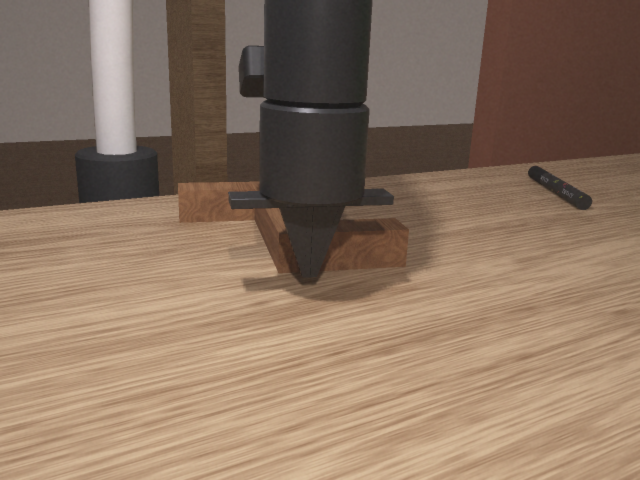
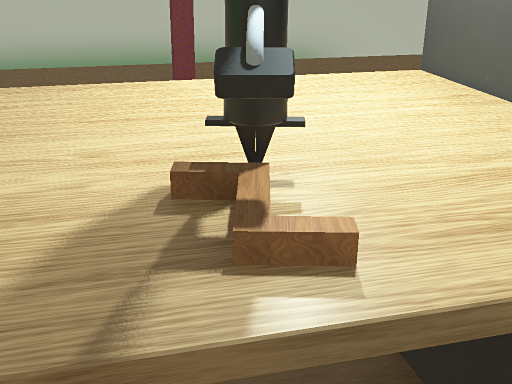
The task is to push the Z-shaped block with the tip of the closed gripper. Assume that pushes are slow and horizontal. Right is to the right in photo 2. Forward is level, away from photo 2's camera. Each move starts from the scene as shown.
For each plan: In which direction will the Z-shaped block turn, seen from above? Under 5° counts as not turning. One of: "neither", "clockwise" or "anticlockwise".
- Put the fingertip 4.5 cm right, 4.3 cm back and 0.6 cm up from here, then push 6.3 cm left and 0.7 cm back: anticlockwise
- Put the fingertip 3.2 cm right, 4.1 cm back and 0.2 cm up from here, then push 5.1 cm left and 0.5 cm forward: anticlockwise
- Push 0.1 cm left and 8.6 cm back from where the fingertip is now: neither
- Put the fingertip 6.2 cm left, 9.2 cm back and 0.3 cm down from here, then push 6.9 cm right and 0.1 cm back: clockwise
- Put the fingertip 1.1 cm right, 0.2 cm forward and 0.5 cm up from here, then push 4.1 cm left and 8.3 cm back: anticlockwise
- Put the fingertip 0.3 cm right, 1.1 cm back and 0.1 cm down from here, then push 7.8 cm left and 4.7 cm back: anticlockwise
